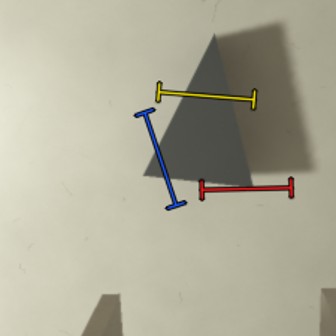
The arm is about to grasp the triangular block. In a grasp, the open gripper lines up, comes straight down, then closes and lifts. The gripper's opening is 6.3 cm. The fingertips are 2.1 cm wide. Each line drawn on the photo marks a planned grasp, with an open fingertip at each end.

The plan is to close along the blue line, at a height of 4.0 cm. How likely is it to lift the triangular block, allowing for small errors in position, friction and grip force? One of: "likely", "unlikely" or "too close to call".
unlikely
